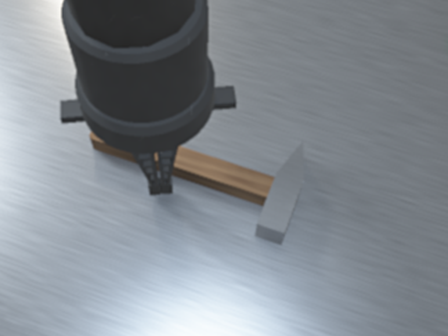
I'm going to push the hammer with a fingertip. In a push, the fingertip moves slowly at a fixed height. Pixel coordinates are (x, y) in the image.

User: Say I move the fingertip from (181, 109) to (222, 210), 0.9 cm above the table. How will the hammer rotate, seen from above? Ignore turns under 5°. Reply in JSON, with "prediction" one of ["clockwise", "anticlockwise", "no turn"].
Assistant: {"prediction": "anticlockwise"}

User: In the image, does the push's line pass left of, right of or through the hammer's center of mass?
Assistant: Left of it

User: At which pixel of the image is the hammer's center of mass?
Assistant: (271, 194)

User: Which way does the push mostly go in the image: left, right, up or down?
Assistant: down
